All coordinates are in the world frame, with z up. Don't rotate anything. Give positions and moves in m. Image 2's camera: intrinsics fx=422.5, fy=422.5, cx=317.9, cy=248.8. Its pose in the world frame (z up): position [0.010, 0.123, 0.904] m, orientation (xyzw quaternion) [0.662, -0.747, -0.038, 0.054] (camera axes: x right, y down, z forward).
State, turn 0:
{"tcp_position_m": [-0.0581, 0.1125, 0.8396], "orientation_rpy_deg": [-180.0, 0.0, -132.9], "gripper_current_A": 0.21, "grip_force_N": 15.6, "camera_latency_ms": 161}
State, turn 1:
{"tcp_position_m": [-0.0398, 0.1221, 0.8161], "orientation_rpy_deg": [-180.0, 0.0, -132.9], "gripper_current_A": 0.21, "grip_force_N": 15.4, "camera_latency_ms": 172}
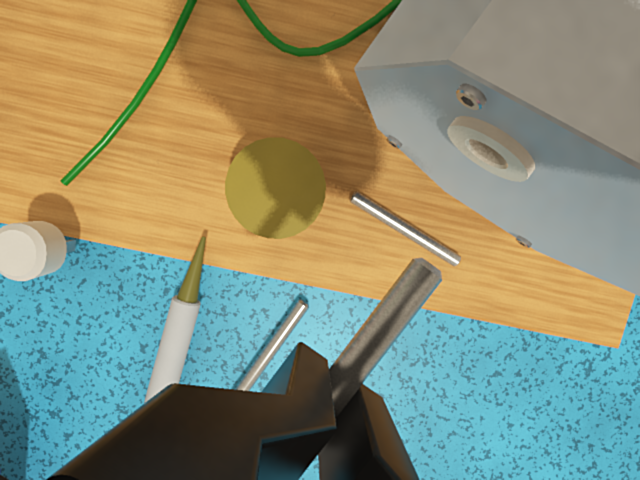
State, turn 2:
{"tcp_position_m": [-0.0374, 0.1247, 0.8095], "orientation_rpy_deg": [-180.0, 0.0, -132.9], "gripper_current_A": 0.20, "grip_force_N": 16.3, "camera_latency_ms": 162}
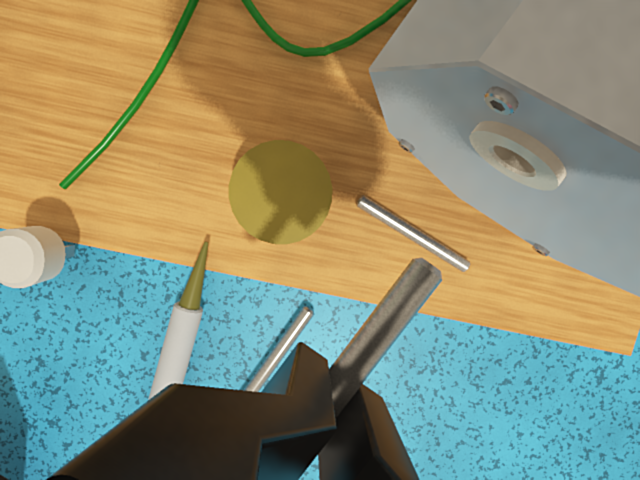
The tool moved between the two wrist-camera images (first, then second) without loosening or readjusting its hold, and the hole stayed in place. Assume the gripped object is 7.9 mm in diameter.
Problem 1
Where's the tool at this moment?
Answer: [-0.0374, 0.1247, 0.8095]
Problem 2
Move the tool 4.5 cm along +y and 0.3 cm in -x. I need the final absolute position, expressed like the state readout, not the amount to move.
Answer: [-0.0404, 0.1697, 0.8095]
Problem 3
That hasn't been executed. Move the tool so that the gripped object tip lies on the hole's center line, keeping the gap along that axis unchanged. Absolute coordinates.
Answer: [-0.0376, 0.1245, 0.8094]
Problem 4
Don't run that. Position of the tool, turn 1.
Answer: [-0.0398, 0.1221, 0.8161]
